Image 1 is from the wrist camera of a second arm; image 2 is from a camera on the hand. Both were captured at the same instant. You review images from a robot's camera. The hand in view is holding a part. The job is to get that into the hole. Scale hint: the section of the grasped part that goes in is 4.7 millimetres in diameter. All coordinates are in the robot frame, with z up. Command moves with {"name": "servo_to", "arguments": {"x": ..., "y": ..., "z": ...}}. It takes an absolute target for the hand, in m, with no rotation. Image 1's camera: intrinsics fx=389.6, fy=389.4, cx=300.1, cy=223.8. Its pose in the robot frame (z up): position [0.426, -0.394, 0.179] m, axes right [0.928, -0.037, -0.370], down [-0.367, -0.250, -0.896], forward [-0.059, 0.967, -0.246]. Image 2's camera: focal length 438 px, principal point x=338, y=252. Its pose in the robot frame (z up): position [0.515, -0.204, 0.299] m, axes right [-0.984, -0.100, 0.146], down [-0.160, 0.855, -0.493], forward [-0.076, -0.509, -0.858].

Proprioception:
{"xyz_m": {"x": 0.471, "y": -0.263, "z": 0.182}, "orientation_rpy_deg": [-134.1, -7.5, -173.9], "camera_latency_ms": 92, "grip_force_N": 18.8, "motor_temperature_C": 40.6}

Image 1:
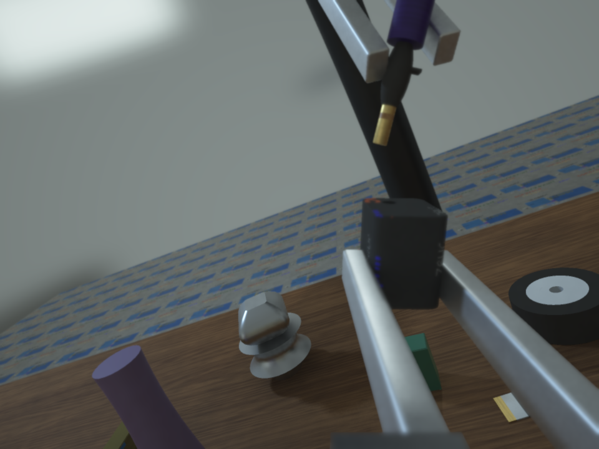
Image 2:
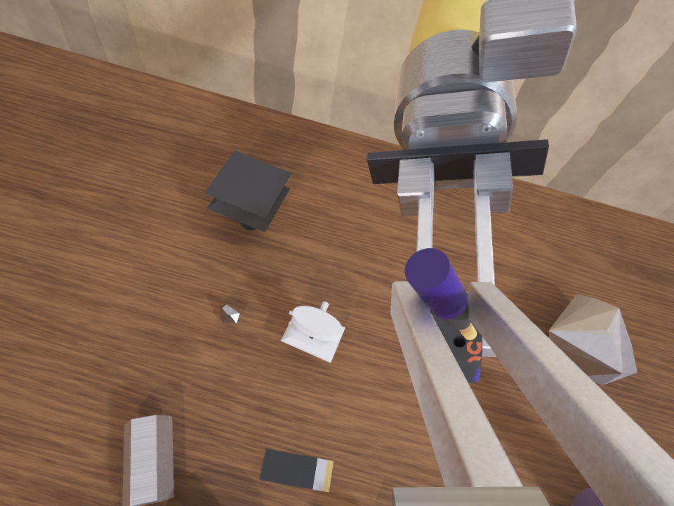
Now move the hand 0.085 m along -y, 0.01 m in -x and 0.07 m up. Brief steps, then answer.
Now at {"x": 0.471, "y": -0.263, "z": 0.182}
Move by {"x": -0.010, "y": -0.085, "z": 0.070}
x: 0.471 - 0.010 = 0.461
y: -0.263 - 0.085 = -0.348
z: 0.182 + 0.070 = 0.252
Answer: {"name": "servo_to", "arguments": {"x": 0.461, "y": -0.348, "z": 0.252}}
